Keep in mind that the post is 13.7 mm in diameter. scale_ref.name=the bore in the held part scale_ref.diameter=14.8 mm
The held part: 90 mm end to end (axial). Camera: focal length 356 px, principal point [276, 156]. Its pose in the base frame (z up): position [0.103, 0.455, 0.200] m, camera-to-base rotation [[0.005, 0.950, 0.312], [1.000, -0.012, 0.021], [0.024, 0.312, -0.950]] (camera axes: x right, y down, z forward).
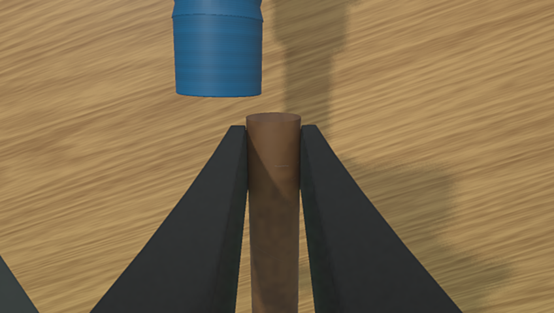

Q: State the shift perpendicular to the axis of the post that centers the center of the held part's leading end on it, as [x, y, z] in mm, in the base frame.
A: [-0.4, 15.3, 17.1]
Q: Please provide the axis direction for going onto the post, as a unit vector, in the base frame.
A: [1.00, 0.00, 0.02]
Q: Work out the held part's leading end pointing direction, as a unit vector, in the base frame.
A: [1.00, -0.03, 0.06]
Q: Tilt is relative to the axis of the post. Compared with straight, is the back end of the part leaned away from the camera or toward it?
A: Away from the camera
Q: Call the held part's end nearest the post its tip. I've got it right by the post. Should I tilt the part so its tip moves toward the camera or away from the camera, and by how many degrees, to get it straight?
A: Tip away from the camera, 2°
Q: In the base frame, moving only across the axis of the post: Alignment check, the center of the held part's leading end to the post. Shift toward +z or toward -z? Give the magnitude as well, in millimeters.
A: 17.1 mm +z
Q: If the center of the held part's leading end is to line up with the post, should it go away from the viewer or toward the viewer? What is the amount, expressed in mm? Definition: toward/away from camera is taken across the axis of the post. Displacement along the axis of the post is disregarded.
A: 18.1 mm toward
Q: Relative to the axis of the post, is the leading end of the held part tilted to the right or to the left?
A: Left
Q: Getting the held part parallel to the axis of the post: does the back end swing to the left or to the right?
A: Left
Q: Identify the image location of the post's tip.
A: [273, 116]
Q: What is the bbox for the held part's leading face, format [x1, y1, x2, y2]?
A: [176, 90, 261, 97]
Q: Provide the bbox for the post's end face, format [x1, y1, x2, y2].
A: [245, 112, 301, 122]
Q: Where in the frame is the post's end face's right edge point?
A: [300, 116]
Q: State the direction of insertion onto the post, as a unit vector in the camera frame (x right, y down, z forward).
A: [0.01, 0.96, 0.29]
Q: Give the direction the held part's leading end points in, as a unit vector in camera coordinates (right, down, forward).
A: [-0.03, 0.97, 0.25]
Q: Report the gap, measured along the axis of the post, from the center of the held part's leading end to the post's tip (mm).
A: 3.8
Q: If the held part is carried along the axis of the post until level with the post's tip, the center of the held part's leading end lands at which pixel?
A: [220, 106]
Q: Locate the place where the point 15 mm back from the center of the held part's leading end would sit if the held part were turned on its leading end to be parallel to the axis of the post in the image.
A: [216, 39]
